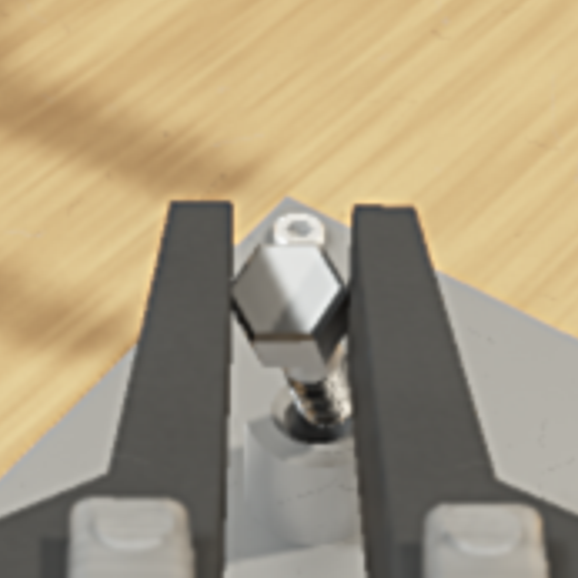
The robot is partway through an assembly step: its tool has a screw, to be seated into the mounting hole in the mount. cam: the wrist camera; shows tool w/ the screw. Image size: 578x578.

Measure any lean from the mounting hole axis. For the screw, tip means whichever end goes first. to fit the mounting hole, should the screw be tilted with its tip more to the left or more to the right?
left
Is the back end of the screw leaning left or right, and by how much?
Left, 10.5°
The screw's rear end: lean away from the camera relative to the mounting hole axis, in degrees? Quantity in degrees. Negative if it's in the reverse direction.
-18.1
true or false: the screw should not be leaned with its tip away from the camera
true
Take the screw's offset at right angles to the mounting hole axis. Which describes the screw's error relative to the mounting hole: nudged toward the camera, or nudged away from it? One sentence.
It's nudged toward the camera.
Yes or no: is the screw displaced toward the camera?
Yes
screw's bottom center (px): [328, 398]
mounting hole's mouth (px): [317, 410]
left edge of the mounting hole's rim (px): [283, 408]
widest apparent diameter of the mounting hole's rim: 67 px
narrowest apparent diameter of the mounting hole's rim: 51 px
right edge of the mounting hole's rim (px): [350, 413]
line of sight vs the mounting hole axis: 40.0°
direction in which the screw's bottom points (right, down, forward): [0.16, 0.39, 0.91]
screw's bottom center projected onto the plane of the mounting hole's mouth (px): [326, 425]
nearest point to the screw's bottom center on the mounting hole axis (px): [319, 384]
